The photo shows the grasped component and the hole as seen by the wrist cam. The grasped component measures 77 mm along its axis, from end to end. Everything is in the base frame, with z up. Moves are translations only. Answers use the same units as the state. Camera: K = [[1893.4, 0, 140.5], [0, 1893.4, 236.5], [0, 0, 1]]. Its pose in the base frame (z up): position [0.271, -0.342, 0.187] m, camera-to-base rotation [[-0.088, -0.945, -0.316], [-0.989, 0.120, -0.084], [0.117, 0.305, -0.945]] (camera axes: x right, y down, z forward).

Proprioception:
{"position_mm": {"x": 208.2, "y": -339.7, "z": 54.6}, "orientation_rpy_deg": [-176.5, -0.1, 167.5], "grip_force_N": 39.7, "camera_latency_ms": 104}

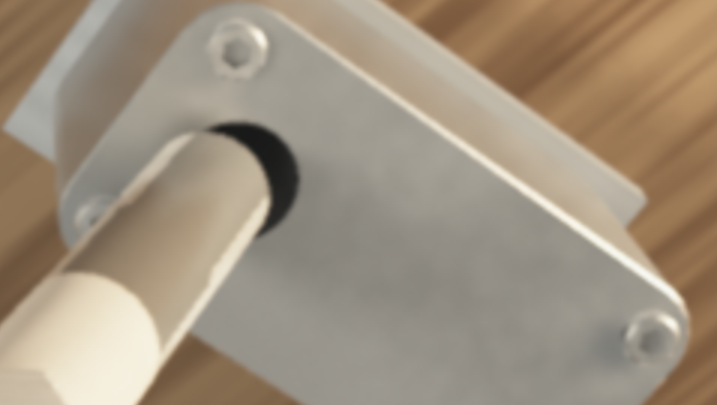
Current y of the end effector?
-339.7 mm
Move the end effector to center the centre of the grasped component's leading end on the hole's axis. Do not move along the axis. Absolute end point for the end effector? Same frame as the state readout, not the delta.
{"x": 207.6, "y": -342.4, "z": 54.7}
